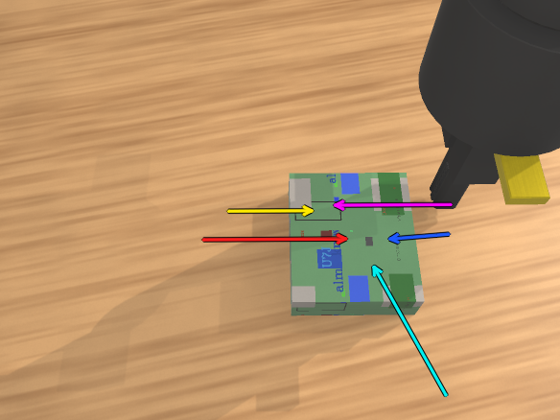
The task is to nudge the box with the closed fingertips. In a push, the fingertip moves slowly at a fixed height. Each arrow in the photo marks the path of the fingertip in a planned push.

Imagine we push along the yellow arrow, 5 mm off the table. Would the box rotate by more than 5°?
Yes.
